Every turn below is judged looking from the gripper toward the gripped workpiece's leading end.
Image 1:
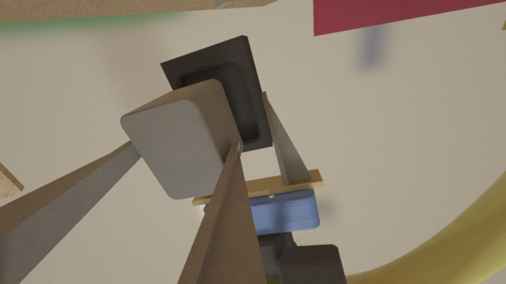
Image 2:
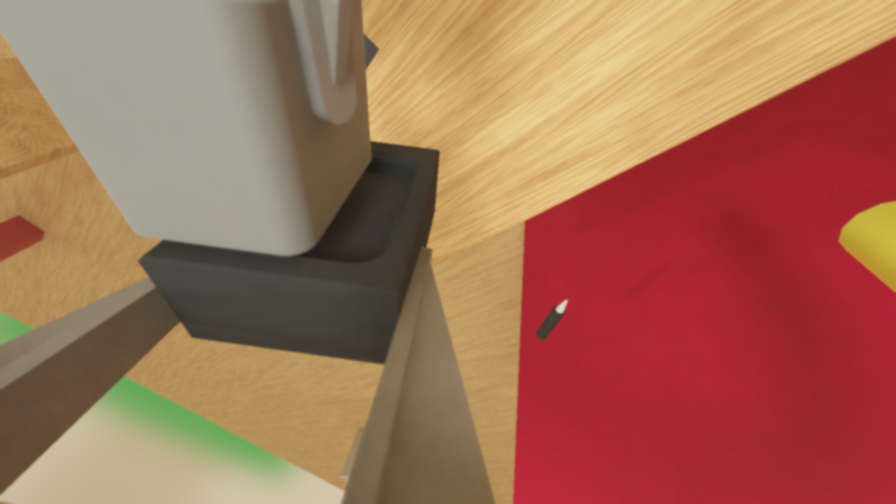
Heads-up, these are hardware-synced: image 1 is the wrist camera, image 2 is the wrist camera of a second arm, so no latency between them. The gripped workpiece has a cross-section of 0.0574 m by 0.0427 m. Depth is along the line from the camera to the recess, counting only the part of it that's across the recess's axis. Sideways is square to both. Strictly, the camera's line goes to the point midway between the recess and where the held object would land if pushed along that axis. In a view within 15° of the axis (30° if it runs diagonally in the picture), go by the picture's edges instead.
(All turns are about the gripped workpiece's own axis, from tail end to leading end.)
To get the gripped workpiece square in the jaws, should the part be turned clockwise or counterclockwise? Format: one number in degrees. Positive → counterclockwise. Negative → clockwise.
-22
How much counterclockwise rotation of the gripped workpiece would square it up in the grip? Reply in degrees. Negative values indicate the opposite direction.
-22
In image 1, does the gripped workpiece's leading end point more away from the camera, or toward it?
away
